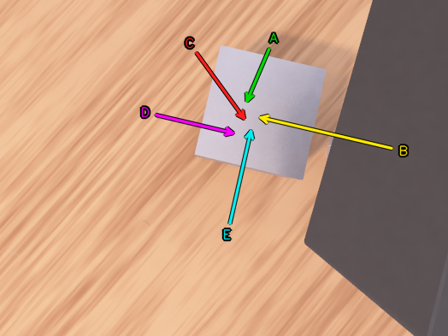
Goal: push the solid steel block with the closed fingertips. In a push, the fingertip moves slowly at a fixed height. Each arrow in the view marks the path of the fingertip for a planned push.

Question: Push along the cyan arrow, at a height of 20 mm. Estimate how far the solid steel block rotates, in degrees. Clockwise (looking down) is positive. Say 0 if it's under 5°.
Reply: 0
